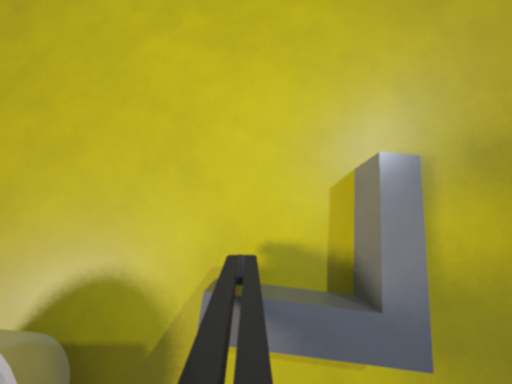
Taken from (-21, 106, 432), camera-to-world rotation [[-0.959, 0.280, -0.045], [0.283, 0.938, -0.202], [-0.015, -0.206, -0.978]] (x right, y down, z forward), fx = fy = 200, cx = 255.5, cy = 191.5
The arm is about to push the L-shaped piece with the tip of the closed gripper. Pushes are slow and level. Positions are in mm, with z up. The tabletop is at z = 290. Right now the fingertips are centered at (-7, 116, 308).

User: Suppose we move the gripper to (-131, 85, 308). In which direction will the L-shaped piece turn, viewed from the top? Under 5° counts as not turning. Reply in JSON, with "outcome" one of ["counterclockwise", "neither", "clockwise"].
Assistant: {"outcome": "clockwise"}
